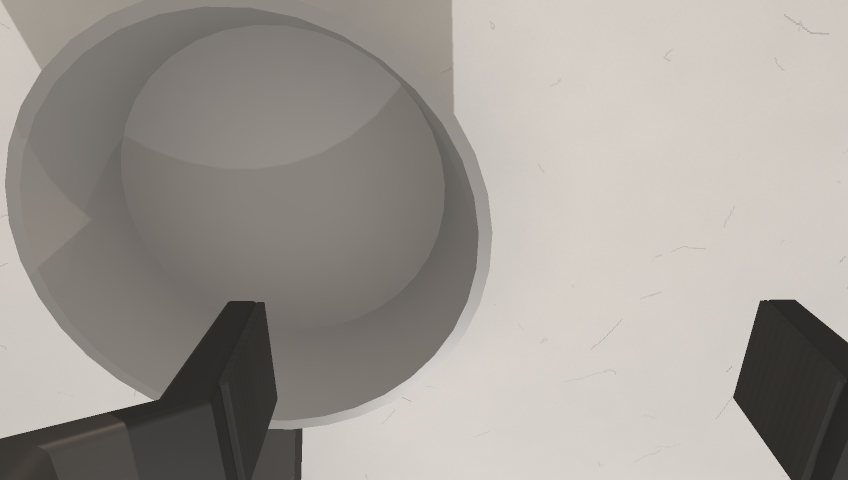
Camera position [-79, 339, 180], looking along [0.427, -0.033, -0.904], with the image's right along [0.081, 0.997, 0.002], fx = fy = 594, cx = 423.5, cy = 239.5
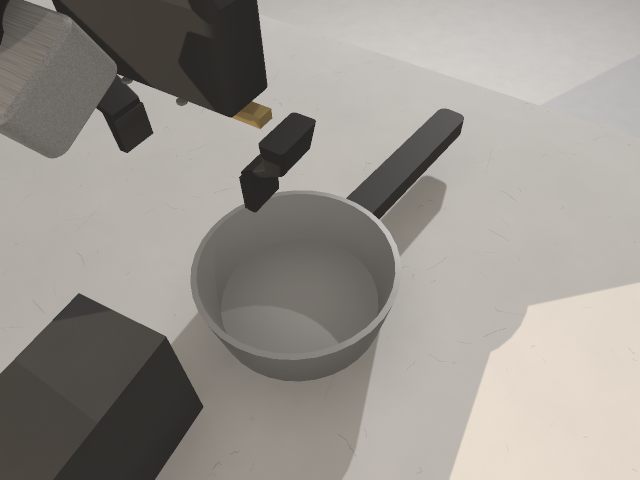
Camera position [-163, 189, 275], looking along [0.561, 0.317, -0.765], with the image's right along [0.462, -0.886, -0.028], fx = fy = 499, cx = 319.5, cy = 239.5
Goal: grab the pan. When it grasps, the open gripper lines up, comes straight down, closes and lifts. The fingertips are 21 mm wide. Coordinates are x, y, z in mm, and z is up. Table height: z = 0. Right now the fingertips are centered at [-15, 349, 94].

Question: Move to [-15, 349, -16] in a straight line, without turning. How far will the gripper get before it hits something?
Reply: About 90 mm
